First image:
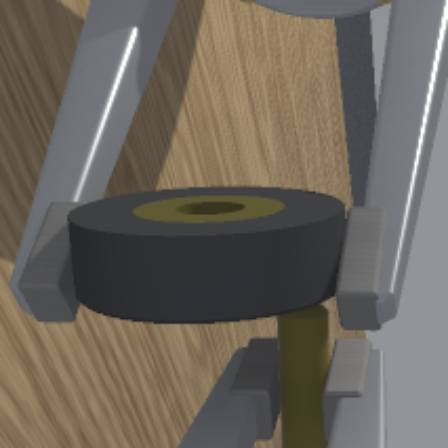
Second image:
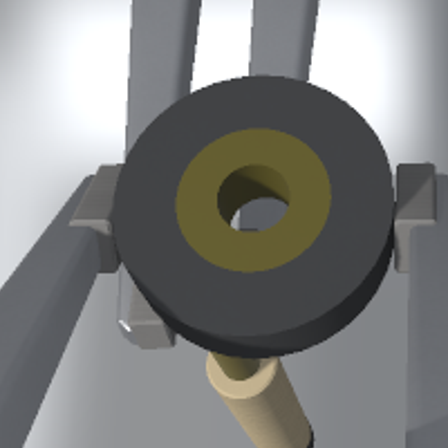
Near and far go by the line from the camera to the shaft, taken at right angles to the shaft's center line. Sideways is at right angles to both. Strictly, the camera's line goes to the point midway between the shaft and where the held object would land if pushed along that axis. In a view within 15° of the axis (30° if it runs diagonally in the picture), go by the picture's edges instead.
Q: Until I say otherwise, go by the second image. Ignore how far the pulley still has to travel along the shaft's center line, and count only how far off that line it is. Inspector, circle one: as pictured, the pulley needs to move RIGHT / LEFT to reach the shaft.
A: Left

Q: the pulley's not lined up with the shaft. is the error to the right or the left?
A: to the right

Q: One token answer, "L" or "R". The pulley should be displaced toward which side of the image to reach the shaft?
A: L
